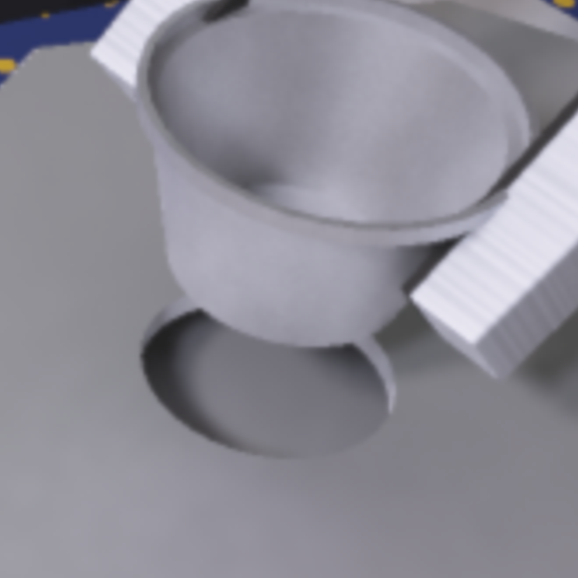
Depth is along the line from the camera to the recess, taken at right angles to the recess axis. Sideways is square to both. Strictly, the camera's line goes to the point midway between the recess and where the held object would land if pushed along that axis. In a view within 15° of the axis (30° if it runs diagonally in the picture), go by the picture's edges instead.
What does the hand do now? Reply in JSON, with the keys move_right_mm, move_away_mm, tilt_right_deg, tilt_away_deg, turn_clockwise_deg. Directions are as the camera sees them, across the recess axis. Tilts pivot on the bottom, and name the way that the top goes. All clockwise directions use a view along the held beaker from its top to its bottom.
{"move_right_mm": 0.7, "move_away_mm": -3.6, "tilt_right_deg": -2, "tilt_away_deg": 1, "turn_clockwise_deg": 0}
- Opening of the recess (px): [266, 367]
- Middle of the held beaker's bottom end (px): [286, 262]
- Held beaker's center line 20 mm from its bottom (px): [330, 116]
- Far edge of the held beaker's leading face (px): [304, 190]
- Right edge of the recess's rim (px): [394, 398]
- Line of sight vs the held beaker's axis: 49°
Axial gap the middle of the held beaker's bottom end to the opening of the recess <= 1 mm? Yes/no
No
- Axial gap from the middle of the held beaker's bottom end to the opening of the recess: 12 mm
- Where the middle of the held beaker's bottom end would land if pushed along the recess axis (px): [265, 345]
